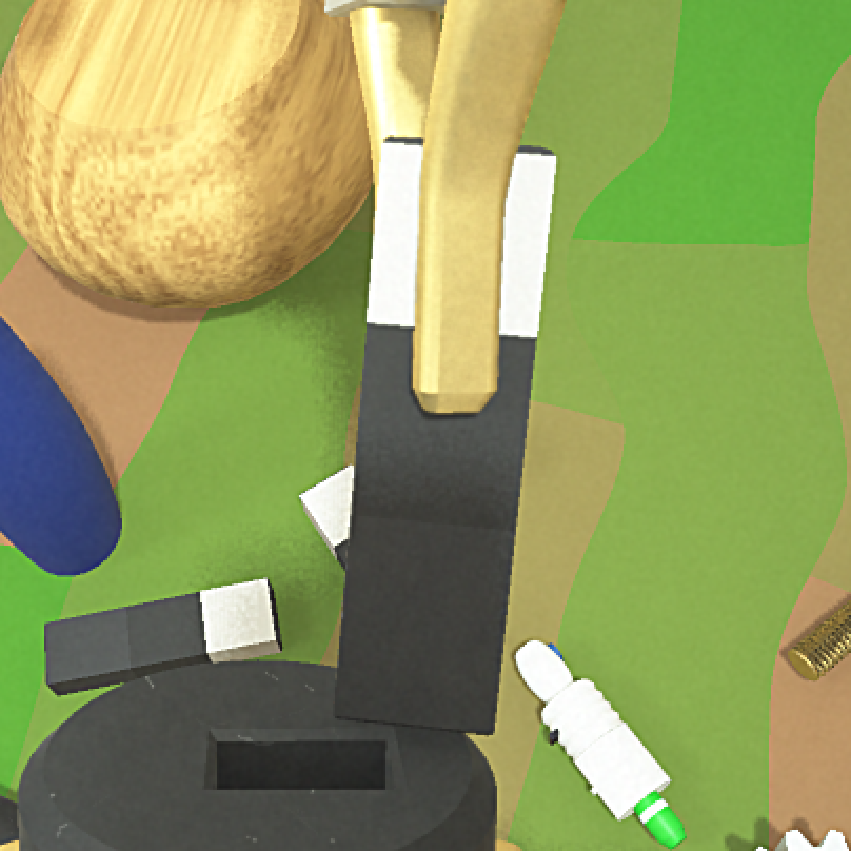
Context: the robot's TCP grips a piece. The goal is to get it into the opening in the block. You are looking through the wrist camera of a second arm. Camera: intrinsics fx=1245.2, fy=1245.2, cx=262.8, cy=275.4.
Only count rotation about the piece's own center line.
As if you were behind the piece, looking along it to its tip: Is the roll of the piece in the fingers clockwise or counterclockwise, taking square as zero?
Clockwise
